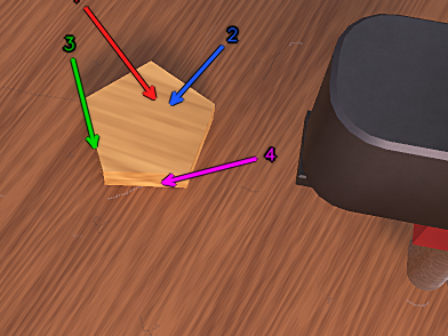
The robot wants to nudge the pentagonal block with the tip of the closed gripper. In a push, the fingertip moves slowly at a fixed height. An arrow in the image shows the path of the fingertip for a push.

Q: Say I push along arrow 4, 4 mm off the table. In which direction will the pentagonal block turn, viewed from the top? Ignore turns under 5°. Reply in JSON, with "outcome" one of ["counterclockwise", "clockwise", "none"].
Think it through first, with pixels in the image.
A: The push goes from [255, 158] to [164, 182].
In the image, it goes mostly left.
The center of mass is at [148, 128].
The push's line passes below the center of mass.
Pushing left, below the center of mass, turns it clockwise.
Answer: {"outcome": "clockwise"}
